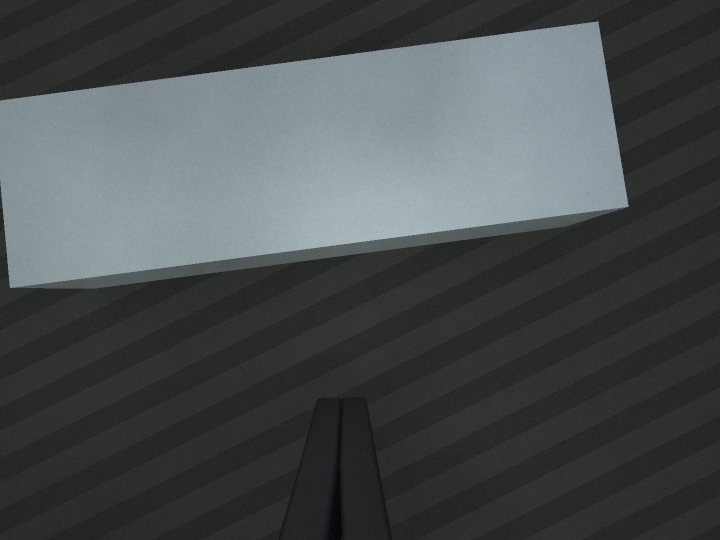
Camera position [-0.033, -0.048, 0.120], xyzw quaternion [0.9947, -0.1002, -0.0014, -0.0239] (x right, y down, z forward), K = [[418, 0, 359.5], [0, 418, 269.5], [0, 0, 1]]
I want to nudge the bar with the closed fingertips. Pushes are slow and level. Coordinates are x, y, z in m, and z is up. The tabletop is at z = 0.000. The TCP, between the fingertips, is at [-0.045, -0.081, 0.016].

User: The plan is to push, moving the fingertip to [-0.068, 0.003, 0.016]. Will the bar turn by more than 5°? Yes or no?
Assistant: Yes
